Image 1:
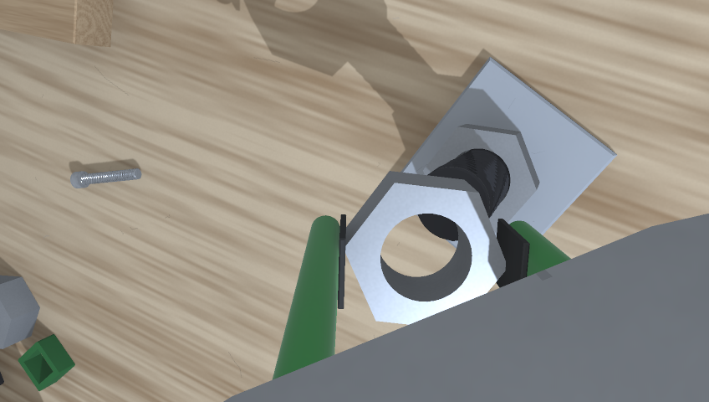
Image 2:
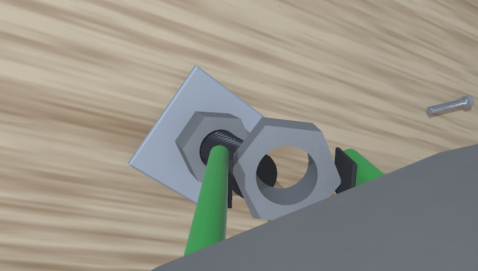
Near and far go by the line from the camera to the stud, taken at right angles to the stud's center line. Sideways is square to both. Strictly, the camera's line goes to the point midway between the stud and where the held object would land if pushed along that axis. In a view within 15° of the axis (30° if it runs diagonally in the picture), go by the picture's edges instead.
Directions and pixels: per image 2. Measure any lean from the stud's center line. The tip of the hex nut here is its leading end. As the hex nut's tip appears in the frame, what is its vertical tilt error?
Tip tilted up

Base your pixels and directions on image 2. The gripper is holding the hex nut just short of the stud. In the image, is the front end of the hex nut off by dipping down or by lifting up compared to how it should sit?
up

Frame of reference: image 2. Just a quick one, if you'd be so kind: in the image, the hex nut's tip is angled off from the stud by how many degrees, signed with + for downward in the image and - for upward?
-11°

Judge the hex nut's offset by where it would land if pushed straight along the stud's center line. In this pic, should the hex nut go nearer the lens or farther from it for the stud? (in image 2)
Nearer

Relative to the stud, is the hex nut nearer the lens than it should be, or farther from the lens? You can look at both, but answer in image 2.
Farther

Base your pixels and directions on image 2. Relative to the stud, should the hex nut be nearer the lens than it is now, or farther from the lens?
Nearer

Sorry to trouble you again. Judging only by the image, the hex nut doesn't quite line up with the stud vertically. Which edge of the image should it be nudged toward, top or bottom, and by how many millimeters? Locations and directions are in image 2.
Bottom, 10.1 mm

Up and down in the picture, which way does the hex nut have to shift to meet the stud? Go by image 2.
Down

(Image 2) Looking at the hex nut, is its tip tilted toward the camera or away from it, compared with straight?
away
